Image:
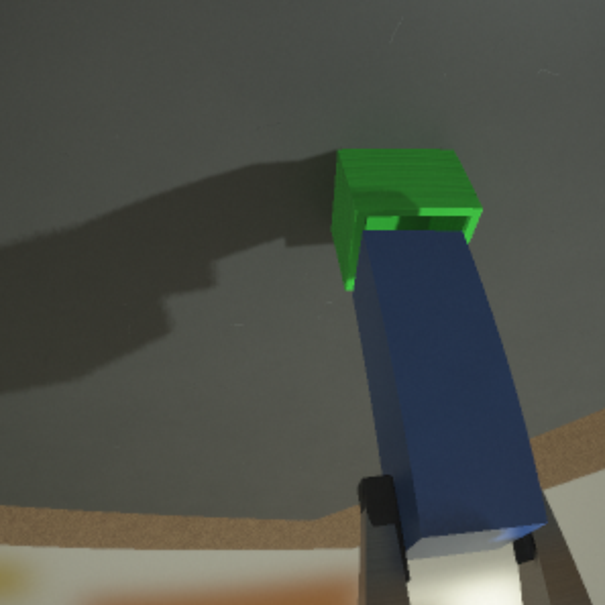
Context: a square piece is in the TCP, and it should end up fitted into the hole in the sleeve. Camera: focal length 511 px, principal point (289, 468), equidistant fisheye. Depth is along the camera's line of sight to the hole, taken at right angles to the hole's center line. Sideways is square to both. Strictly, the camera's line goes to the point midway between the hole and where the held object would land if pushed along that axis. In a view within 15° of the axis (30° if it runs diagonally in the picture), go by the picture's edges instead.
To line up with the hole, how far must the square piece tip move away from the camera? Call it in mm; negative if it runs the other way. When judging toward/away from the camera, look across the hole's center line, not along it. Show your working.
Tip at (405, 264), hole at (410, 251)
Gap along the axis ≈ 13.3 mm
Pushed straight in, it lands at (394, 231)
Its miss has a component of 23.9 px nearer to the camera
Scale that way ≈ 2.04 px/mm
Offset = 23.9 / 2.04 = 11.7 mm
Final answer: 11.7
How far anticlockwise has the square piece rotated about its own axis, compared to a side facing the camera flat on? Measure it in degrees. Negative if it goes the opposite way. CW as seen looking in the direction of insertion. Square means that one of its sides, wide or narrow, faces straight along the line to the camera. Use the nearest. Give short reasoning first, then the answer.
Across its tip, its midline runs from (357, 265) to (450, 264)
Square to the camera, that would run from (358, 276) to (451, 253)
So it's rolled about 21° clockwise
Final answer: -21
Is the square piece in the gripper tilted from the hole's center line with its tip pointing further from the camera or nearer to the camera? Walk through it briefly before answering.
If it were straight, the square piece would be seen about 53° from end-on
It's seen about 50° from end-on
Its tail end leans 53 - 50 = 3° nearer to the camera, so its tip points further from the camera
Final answer: further
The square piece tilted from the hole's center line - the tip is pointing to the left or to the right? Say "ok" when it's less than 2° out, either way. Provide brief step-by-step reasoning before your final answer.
Tip at (405, 264)
50 mm back along its center line: (443, 423)
If it were straight, that would be at (449, 426)
The difference has a component of 4.4 px to the left
At about 4.1 px/mm, that's 4.4 / 4.1 = 1.1 mm
Its tail end leans asin(1.1 / 50) = 1° that way, so its tip points to the right
Final answer: ok
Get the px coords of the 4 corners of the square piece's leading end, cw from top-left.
(362, 230), (462, 231), (439, 294), (352, 295)
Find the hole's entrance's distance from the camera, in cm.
16.7 cm
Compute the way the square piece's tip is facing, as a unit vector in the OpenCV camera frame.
[-0.08, -0.94, 0.33]
